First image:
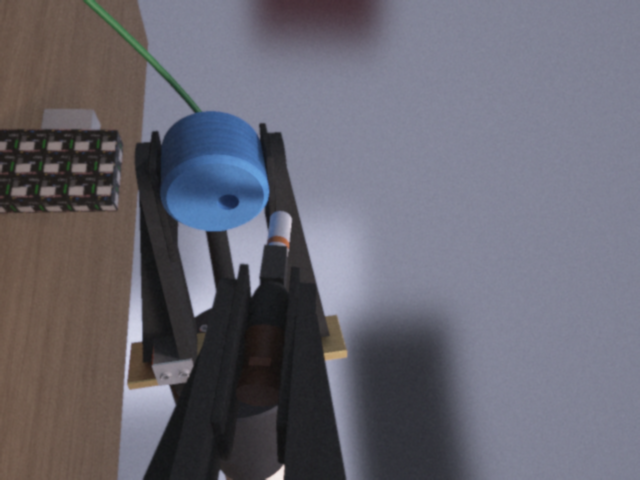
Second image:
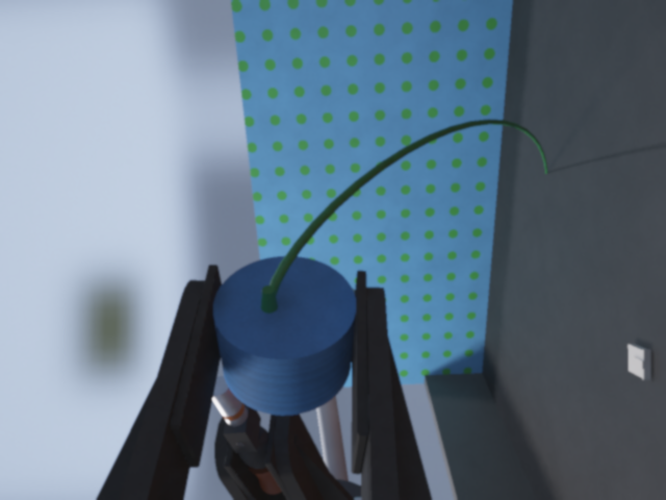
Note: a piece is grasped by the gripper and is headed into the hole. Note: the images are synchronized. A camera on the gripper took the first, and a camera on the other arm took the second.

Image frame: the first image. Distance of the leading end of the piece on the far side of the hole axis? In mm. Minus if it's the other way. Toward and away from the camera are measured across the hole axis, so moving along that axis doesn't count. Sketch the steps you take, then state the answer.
Tip at [281, 218], hole at [228, 202]
Gap along the axis ≈ 10.0 mm
Pushed straight in, it lands at [277, 196]
Its miss has a component of 0.9 px away from the camera
Scale that way ≈ 2.08 px/mm
Offset = 0.9 / 2.08 = 0.4 mm
Answer: 0.4

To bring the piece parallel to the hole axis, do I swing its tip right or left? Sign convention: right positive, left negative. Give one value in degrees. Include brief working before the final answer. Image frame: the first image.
Tip at [281, 218]
50 mm back along its center line: [264, 353]
If it were straight, that would be at [306, 356]
The difference has a component of 42.0 px left
At about 3.82 px/mm, that's 42.0 / 3.82 = 11.0 mm
Its rear end leans asin(11.0 / 50) = 13° that way, so its tip points right
Answer: -13

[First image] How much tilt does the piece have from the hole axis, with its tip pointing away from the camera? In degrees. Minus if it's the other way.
4

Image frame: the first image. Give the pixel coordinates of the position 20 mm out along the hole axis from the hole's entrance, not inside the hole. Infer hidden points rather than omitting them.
[232, 248]

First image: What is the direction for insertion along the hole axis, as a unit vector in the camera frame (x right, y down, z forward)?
[-0.19, -0.76, 0.62]

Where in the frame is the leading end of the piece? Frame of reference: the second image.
[218, 385]

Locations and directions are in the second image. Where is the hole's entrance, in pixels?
[273, 367]

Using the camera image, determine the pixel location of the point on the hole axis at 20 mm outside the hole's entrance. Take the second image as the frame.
[276, 408]

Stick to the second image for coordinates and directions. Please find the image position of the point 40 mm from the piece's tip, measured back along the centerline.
[258, 450]

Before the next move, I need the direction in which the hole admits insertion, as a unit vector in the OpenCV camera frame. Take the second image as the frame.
[0.03, -0.77, -0.64]

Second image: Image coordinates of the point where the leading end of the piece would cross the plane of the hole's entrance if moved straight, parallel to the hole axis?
[214, 364]

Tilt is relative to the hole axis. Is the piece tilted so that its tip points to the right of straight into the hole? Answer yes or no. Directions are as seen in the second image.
no

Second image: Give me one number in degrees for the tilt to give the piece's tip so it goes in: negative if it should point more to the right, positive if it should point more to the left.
-13°

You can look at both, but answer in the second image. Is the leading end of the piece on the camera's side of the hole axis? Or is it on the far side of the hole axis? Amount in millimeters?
Far side, 4.5 mm

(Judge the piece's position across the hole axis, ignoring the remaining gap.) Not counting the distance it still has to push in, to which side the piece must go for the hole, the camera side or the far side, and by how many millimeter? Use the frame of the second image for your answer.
To the camera side, 4.5 mm.
